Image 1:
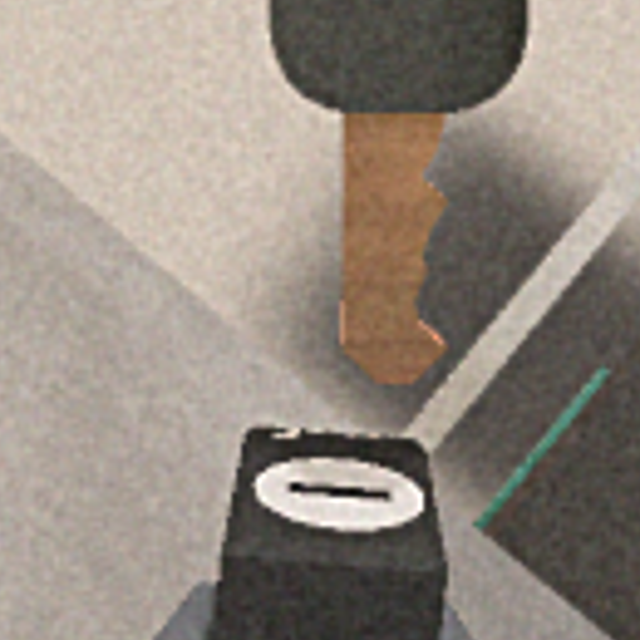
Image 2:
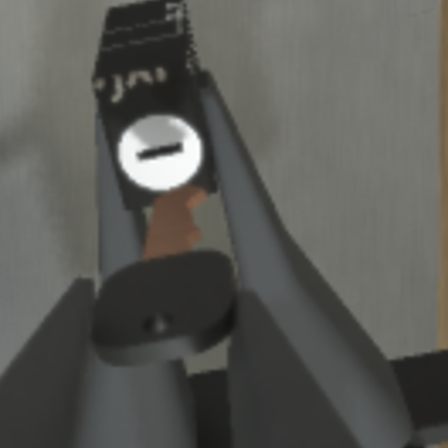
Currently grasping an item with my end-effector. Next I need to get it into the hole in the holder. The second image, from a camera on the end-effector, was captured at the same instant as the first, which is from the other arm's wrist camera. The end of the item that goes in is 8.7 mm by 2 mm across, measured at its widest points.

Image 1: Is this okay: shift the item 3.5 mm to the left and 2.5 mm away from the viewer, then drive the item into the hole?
Not yet. Tilt the item's tail end 5.5 degrees to the right, pivoting on its tip. Roll it 3.1 degrees clockwise, as seen from its tail end. Then make that move, and push it straight in.

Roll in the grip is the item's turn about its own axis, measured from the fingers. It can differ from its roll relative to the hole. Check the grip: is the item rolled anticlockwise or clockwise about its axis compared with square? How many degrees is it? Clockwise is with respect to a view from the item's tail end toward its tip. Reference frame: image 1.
Anticlockwise, 20.3 degrees
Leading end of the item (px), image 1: [394, 380]
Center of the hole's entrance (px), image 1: [339, 492]
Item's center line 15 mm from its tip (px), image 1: [396, 201]
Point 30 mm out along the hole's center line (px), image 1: [376, 148]
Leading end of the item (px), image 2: [182, 190]
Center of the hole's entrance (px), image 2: [160, 152]
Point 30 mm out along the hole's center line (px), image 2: [159, 237]
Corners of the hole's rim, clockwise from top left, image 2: [135, 151], [182, 142], [185, 152], [137, 162]
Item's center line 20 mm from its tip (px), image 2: [172, 255]
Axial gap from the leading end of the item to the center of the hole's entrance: 11.4 mm
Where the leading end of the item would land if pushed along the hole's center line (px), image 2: [181, 161]
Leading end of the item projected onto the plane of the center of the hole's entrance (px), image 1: [379, 508]
